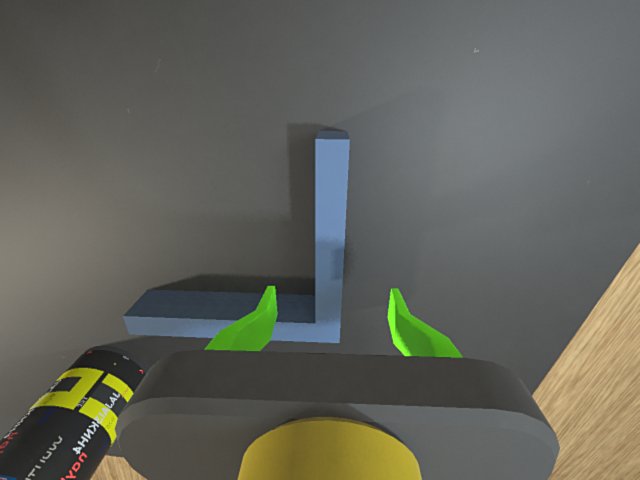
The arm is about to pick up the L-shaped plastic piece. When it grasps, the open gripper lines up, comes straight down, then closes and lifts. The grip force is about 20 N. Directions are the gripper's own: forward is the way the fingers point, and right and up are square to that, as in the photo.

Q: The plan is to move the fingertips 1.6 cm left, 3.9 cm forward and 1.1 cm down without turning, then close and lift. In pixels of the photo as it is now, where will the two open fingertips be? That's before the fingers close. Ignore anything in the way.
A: [264, 278] and [356, 279]

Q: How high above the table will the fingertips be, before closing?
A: 1.3 cm

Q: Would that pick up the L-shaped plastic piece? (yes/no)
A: yes
